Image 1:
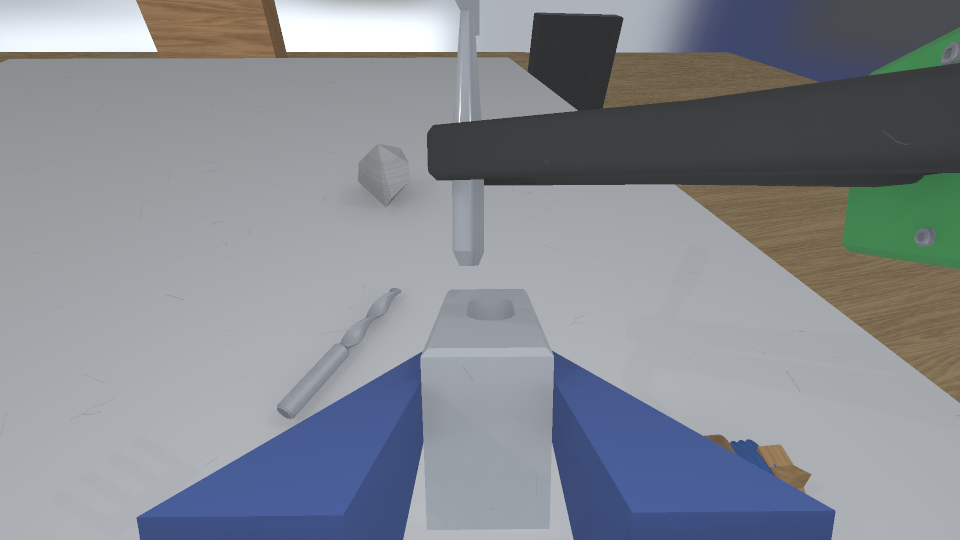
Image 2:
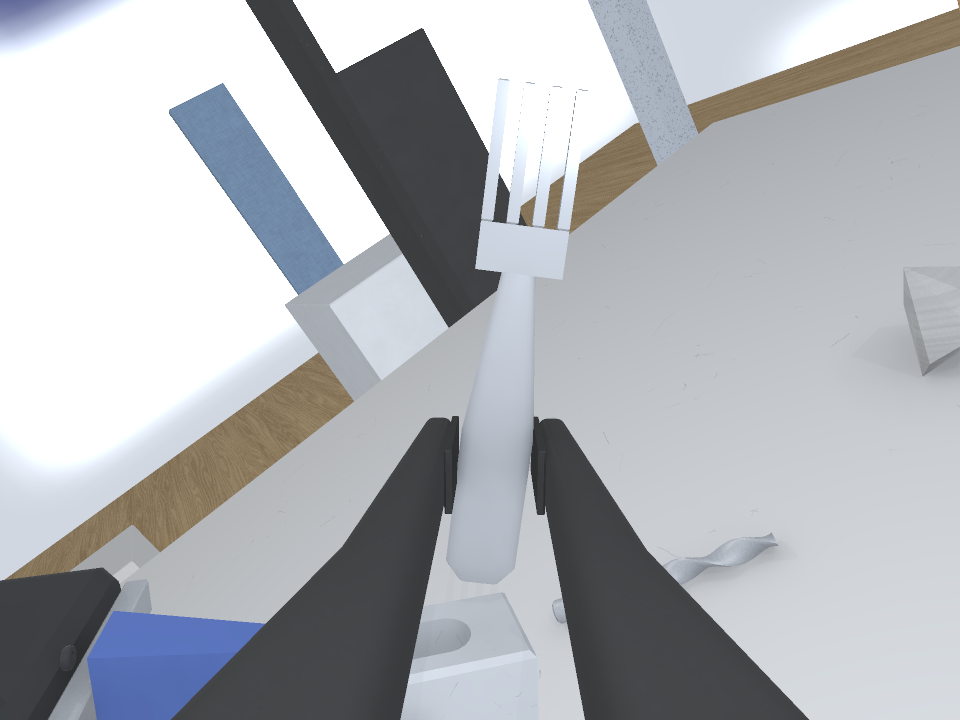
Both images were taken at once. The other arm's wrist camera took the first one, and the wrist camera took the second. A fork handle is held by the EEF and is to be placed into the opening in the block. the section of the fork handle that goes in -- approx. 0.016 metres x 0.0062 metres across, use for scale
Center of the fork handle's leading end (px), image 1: (469, 265)
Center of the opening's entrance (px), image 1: (490, 307)
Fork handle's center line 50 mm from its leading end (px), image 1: (468, 90)
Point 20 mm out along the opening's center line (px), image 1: (490, 229)
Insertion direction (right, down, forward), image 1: [0.00, 0.98, 0.18]
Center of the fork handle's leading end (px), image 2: (478, 578)
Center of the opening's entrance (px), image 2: (422, 639)
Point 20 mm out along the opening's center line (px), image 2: (417, 556)
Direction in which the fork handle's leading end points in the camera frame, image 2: [-0.12, 0.98, 0.17]
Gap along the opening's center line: 8.5 mm
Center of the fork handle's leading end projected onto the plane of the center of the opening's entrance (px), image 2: (479, 611)
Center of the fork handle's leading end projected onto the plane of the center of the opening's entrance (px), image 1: (469, 294)
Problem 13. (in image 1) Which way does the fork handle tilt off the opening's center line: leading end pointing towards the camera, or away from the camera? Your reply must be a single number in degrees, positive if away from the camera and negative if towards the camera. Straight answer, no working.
-9.2
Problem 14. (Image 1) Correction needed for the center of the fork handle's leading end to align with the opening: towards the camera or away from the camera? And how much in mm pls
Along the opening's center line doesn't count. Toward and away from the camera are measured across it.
Towards, 14.6 mm
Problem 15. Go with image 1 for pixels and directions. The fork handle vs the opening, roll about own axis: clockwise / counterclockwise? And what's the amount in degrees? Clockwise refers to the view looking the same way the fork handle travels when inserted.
Clockwise, 14.3°
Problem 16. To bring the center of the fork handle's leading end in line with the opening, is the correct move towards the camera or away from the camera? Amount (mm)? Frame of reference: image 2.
Towards, 8.3 mm
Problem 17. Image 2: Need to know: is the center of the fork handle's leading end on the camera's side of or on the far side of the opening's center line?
Far side
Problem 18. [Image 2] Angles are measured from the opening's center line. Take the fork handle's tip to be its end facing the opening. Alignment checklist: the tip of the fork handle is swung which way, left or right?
left
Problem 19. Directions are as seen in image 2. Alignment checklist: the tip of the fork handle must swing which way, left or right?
right
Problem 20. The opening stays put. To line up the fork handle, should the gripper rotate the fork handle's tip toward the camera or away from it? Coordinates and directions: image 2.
Rotate the tip 1.6° away from the camera.
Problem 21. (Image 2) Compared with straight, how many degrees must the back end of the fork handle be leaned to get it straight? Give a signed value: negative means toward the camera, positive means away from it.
-1.6°
